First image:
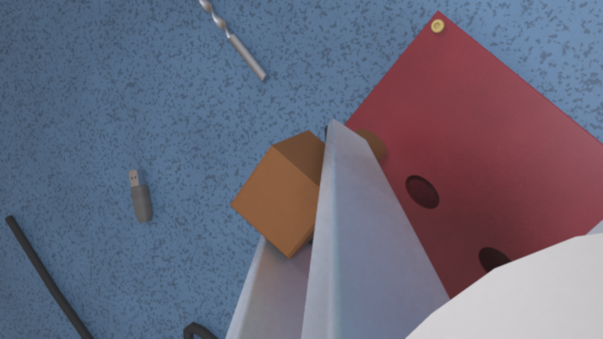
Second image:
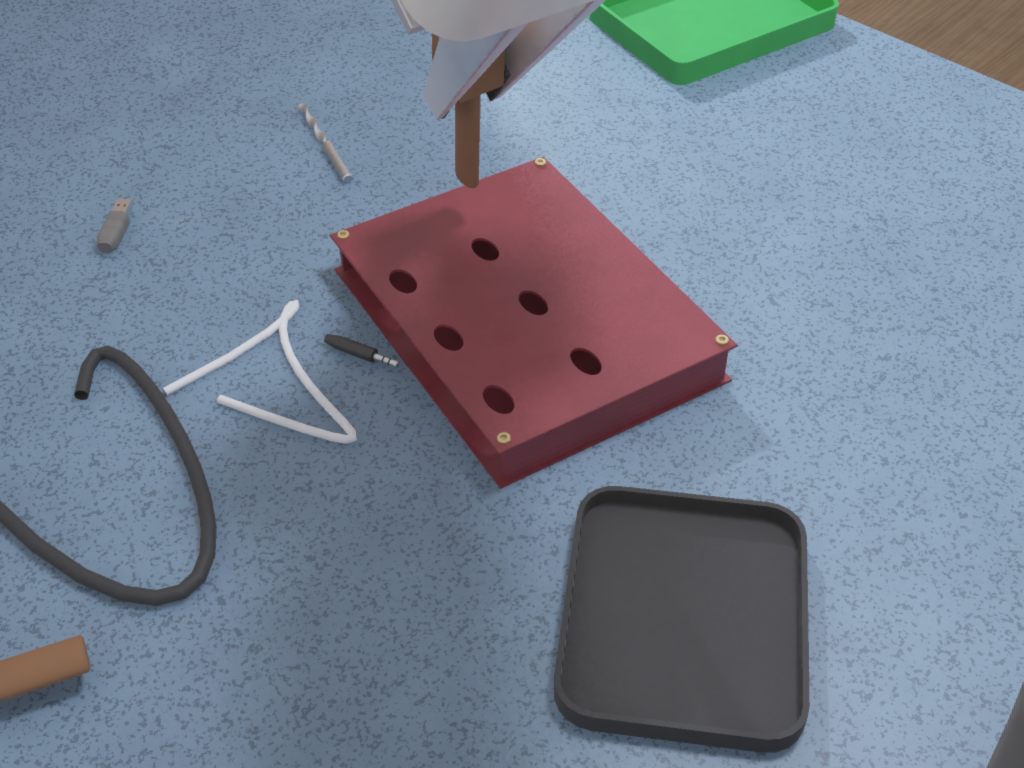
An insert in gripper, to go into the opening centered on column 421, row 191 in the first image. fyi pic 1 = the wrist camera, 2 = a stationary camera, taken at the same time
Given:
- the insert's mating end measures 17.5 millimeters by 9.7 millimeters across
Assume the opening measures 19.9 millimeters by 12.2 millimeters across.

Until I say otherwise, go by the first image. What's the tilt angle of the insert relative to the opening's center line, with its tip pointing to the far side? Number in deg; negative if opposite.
4
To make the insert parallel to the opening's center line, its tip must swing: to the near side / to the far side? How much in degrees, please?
4° to the near side
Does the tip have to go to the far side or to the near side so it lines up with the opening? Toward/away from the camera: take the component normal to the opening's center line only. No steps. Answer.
Near side
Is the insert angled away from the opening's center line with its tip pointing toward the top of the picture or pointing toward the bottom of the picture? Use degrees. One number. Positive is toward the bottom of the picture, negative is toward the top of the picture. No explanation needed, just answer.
-10
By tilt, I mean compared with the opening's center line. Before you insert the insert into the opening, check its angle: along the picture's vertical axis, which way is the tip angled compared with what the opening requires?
Up
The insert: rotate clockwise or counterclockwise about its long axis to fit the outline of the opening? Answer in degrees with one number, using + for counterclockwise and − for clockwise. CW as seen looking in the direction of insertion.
-1
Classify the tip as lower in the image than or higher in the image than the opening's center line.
Higher
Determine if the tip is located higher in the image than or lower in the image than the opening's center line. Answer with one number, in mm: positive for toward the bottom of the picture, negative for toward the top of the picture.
-27.0
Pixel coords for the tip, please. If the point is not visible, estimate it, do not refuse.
[370, 143]
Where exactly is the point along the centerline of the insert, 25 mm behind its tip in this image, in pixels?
[354, 154]
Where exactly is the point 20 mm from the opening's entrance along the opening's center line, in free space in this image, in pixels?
[409, 196]
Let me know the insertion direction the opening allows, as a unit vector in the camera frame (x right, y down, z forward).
[0.49, -0.06, 0.87]
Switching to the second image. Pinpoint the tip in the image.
[467, 177]
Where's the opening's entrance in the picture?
[485, 249]
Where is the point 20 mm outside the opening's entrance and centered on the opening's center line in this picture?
[484, 218]
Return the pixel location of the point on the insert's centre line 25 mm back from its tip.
[467, 143]
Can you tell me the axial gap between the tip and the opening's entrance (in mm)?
24.5
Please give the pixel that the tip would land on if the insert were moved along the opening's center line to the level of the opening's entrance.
[468, 215]
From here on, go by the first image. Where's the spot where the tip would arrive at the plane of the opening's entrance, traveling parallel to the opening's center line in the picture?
[388, 142]
